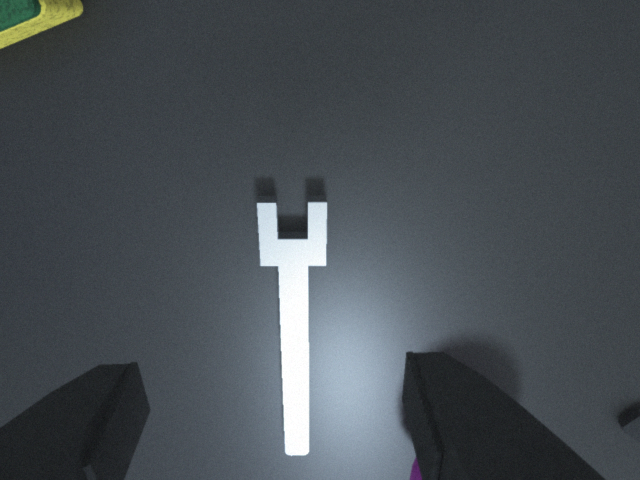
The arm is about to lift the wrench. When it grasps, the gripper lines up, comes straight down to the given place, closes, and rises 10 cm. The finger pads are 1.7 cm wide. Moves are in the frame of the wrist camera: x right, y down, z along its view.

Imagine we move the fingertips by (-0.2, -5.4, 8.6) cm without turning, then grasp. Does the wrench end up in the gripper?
Yes

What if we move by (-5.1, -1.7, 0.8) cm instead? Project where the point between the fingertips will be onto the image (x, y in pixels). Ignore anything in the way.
(87, 308)

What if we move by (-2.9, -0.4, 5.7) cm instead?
(215, 321)
